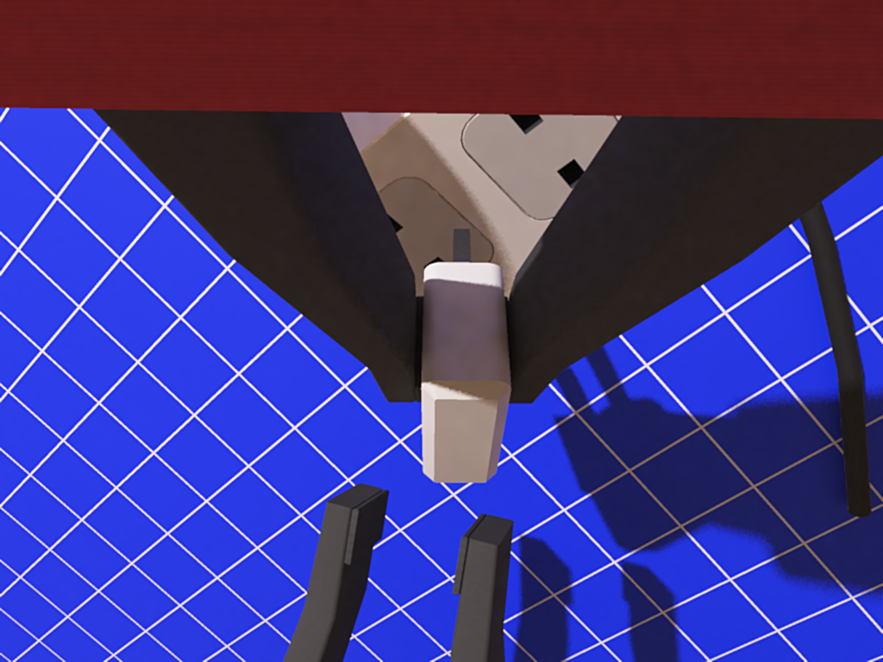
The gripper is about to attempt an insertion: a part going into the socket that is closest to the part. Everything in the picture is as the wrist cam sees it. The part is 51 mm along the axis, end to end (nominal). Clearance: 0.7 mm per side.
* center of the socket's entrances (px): (413, 247)
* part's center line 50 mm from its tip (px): (462, 440)
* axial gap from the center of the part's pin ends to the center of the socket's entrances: 11.4 mm
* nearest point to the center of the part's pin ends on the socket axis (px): (419, 276)
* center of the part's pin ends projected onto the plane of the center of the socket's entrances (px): (452, 238)
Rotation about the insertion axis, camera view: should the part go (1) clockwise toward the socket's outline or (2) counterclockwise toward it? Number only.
2
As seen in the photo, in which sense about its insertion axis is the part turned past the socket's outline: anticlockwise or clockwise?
clockwise
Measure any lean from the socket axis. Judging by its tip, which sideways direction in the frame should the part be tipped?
Left
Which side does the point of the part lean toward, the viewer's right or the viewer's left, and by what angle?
The viewer's right, 9.4°
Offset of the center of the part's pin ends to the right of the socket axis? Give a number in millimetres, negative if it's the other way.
10.7
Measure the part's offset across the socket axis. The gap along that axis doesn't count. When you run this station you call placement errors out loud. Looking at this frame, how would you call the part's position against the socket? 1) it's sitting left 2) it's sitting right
2
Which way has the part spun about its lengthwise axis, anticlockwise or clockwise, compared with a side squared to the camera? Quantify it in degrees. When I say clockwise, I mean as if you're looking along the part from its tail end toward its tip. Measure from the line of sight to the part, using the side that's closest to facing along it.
clockwise, 2.7 deg
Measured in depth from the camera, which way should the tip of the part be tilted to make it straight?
Away from the camera
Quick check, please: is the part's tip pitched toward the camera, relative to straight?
Yes
